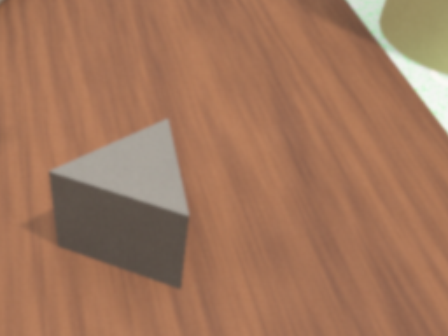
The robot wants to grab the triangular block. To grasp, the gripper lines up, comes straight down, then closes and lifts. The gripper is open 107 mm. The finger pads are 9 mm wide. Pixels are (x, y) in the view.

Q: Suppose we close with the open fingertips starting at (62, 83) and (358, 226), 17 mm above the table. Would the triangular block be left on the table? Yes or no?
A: Yes
